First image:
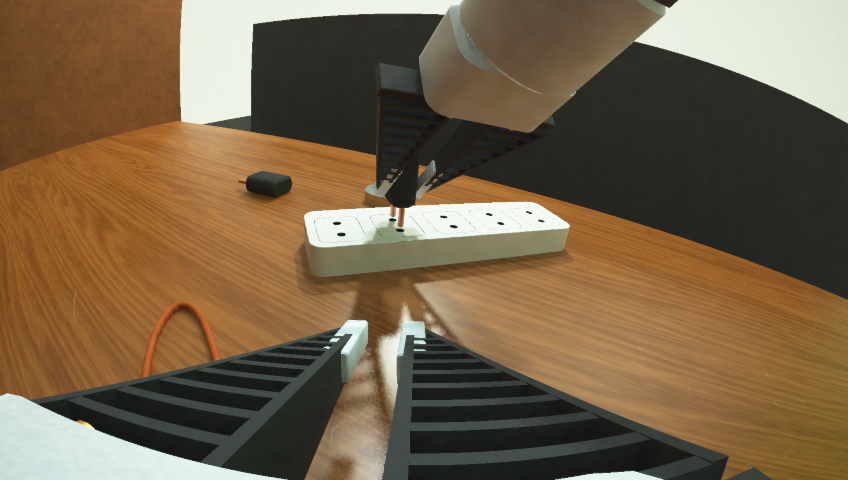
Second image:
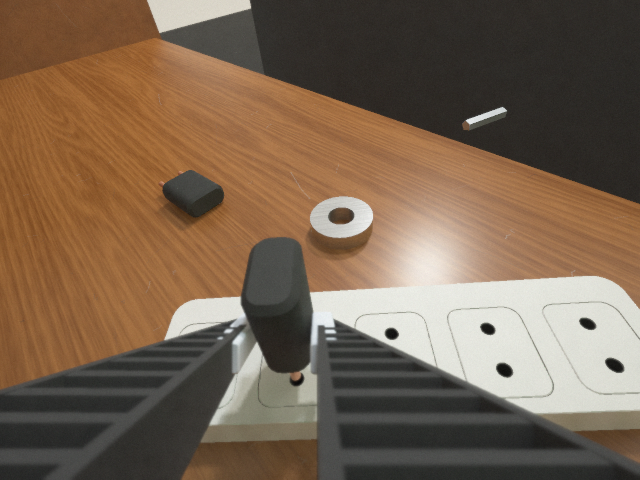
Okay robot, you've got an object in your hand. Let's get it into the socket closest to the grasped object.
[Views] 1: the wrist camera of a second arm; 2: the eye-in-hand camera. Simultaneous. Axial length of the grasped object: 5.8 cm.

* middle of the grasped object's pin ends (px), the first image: [396, 221]
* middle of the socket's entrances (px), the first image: [396, 224]
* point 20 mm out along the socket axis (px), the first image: [398, 199]
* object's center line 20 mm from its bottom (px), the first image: [398, 195]
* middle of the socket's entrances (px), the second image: [297, 357]
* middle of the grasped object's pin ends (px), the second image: [296, 354]
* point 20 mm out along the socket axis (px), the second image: [290, 334]
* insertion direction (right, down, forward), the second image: [0.09, 0.71, 0.70]
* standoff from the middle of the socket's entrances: 0.3 cm
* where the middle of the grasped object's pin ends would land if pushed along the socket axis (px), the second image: [297, 357]
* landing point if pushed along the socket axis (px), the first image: [396, 224]
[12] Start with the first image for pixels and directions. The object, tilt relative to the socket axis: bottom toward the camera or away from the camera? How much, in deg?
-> 0°
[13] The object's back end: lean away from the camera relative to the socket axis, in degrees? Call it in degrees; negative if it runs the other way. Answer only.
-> 0
